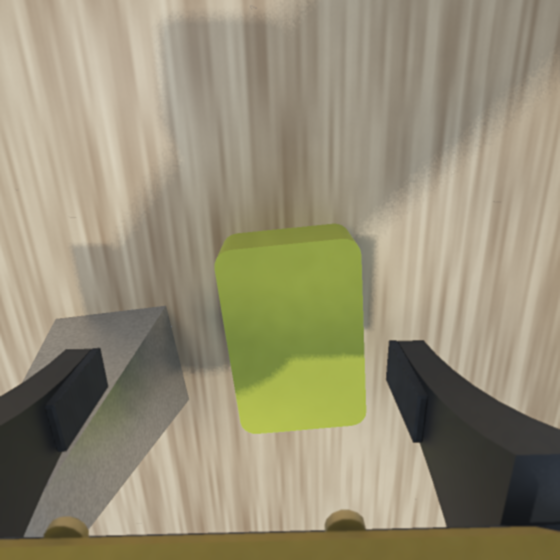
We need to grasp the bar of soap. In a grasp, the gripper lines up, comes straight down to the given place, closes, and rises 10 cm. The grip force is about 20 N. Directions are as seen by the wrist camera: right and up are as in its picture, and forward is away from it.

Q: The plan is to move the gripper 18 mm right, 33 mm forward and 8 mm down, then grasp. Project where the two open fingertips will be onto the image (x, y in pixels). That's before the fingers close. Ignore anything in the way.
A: (197, 368) and (412, 362)

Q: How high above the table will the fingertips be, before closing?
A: 32 mm

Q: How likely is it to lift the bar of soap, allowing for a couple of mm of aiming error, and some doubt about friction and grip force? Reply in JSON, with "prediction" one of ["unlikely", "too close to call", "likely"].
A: {"prediction": "unlikely"}

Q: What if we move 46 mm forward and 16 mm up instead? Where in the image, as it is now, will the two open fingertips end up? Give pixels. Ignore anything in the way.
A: (156, 299) and (354, 294)

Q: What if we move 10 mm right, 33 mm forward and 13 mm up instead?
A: (175, 308) and (390, 303)

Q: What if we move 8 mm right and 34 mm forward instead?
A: (169, 346) and (383, 340)

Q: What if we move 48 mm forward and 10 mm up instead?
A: (159, 313) and (353, 308)
